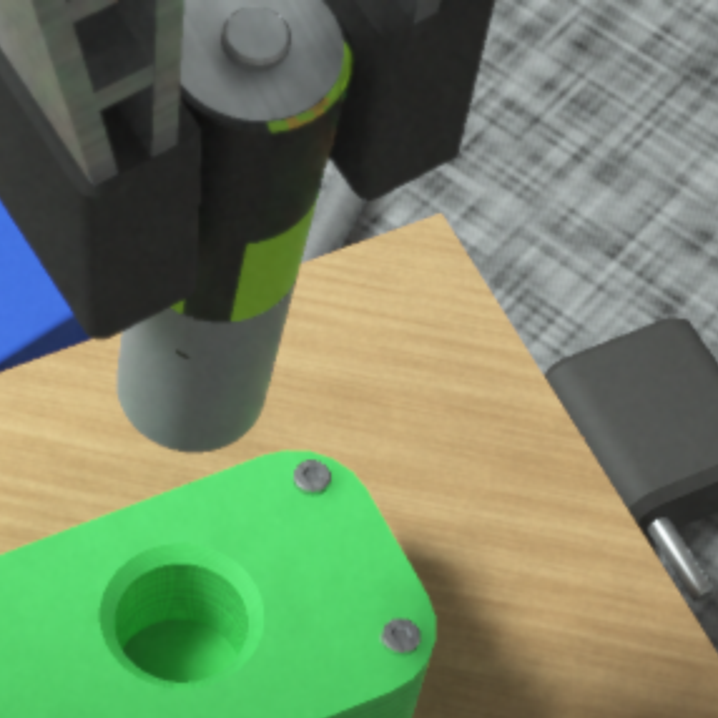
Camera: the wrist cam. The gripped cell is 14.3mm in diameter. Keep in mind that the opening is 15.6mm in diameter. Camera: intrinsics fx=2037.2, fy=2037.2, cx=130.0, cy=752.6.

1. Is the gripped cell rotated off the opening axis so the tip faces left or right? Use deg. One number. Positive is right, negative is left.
-4
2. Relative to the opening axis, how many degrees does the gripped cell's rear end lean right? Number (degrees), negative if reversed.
4
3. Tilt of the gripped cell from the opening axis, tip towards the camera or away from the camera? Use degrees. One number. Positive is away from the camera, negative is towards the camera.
5
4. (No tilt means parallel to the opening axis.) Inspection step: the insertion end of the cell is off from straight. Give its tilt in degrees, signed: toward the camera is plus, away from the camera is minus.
-5°
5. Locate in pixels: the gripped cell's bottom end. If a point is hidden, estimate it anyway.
[191, 387]
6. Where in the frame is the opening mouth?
[181, 615]
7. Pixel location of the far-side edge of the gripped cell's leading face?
[194, 321]
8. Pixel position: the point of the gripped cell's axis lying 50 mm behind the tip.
[255, 44]
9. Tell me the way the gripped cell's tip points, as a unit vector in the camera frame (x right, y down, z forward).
[-0.06, 0.32, 0.94]
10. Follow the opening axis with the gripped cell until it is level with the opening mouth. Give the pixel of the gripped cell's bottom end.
[179, 612]
